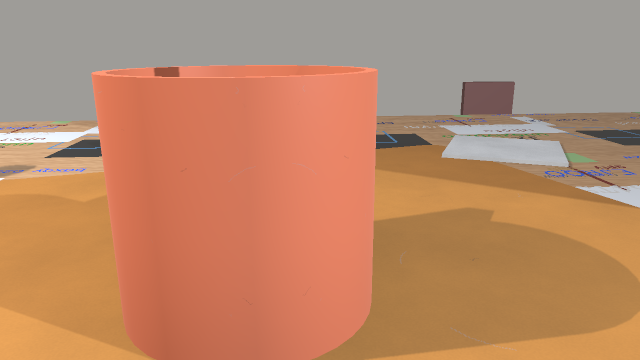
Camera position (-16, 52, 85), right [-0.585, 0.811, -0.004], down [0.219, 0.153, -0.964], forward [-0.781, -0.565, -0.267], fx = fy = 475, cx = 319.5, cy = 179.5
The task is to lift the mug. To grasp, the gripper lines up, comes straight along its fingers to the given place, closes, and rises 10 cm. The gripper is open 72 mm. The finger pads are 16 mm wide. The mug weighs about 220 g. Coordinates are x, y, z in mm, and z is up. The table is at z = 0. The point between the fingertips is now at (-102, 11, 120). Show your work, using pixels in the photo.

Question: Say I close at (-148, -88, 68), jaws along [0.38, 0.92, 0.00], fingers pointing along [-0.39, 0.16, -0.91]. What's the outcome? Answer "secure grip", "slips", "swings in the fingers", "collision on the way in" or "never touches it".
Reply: Open fingertips: (199, 87) and (267, 101)
Their height above the table: 68 mm
Way in: clear.
The fingers overlap it by 15 mm from their tips.
Width at the pads: 6 mm
Once gripped, the pads press on it about 10° from head-on.
Weight: about 220 g
Center of mass: (257, 204)
The pads can hold that.
Answer: secure grip
